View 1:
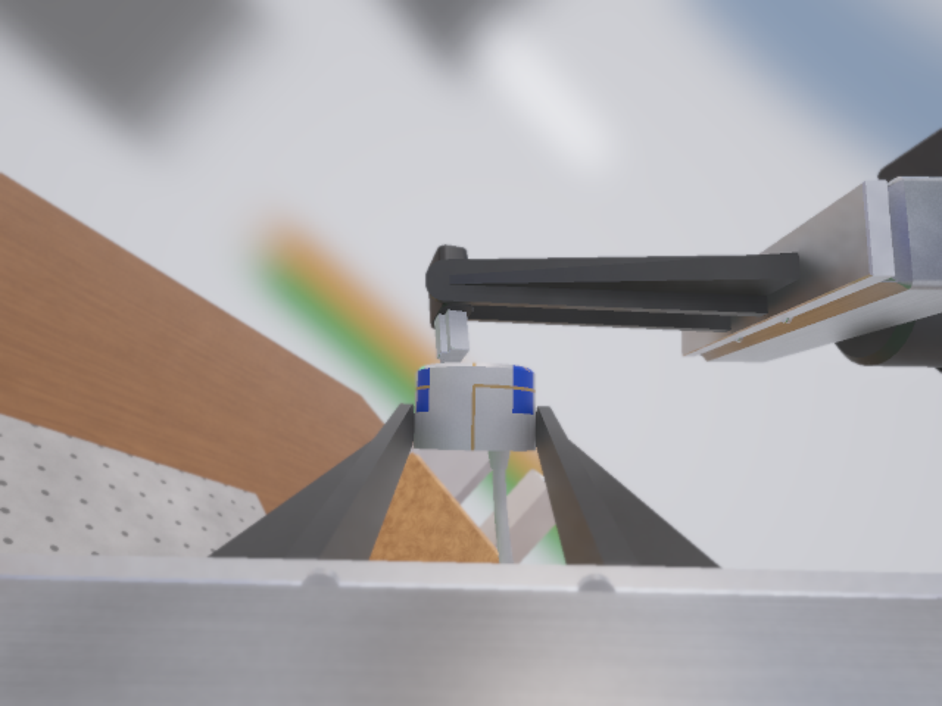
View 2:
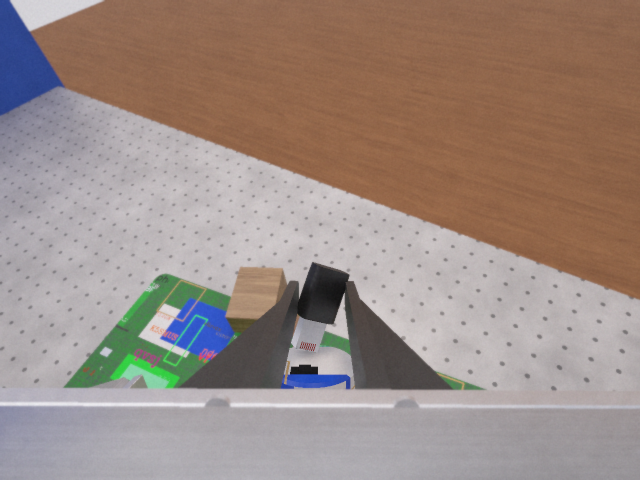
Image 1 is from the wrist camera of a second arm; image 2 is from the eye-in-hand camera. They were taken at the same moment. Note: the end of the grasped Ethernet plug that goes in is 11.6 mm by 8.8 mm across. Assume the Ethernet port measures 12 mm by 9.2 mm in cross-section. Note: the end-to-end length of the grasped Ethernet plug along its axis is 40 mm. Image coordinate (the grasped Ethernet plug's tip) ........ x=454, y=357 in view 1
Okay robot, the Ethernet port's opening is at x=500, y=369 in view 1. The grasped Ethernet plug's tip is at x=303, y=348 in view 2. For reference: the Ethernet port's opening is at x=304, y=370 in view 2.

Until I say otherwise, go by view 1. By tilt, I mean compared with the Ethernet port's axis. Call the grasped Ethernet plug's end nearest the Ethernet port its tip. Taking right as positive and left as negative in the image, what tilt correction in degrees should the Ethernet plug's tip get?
-6°
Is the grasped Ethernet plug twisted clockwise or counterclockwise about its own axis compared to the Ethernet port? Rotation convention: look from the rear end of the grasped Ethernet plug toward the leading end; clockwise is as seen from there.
Counterclockwise
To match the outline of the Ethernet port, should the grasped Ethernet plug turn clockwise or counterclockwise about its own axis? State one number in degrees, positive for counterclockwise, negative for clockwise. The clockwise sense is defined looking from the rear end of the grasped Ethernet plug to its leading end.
-22
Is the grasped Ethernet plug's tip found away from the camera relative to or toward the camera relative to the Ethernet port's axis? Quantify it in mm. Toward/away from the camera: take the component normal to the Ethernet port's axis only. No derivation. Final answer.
Toward, 1 mm
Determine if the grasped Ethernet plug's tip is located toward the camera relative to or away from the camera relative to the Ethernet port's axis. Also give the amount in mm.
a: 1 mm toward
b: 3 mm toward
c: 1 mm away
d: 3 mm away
a
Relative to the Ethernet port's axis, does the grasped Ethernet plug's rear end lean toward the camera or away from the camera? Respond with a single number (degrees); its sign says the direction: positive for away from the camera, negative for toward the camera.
19
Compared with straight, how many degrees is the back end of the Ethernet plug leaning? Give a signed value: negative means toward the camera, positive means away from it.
+19°
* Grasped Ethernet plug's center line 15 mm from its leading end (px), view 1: x=451, y=319
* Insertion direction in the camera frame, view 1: [-0.02, 0.99, -0.14]
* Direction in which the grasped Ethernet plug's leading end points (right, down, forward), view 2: [-0.32, 0.95, 0.03]
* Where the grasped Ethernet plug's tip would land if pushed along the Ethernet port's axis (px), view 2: x=304, y=355
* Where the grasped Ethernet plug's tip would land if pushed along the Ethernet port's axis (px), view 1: x=454, y=367
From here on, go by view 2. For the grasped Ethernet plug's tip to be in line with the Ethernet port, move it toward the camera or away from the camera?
Toward
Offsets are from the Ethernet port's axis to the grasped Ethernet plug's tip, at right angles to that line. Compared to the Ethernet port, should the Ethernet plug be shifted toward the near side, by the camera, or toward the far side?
Toward the near side, 15 mm.
